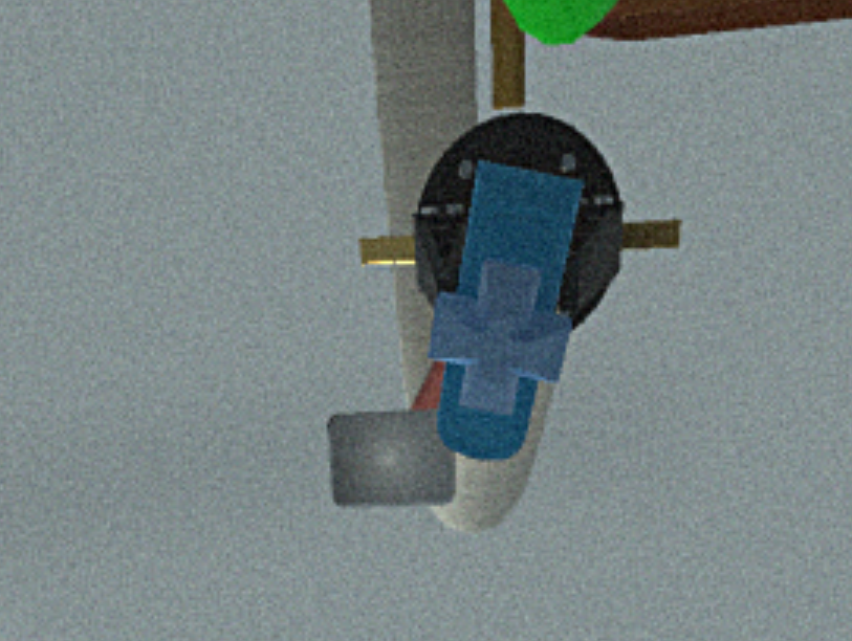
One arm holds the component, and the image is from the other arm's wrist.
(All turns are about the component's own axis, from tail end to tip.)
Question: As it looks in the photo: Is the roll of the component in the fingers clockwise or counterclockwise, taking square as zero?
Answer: clockwise

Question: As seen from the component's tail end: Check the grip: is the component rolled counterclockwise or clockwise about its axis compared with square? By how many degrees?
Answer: 12.8° counterclockwise

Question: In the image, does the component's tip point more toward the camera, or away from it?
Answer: toward

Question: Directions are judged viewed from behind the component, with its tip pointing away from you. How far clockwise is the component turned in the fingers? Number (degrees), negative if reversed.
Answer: -12.8
